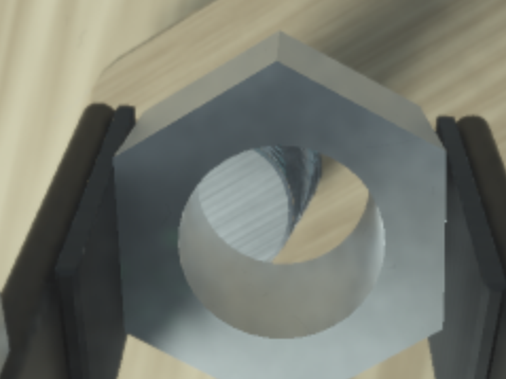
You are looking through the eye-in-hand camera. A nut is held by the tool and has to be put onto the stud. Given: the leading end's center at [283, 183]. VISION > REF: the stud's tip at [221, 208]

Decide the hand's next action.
Swing the nut's tail end 8 deg left and 10 deg toward the top of the picture, pivoting on its leading end. Move the nut 10.0 mm left and 5.6 mm toward the bottom of the picture. Then guide it straight on.

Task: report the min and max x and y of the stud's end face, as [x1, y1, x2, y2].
[155, 141, 287, 276]

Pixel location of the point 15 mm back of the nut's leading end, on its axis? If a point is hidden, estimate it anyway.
[281, 236]

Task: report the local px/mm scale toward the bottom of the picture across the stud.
7.5

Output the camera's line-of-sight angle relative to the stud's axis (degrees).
18 deg

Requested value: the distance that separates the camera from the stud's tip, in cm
11.3 cm

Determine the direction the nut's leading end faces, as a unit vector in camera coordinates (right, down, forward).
[0.01, -0.19, 0.98]

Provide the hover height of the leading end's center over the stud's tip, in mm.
10.7 mm

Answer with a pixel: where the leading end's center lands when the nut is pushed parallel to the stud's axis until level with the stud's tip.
[295, 168]

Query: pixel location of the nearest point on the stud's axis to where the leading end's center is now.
[201, 228]
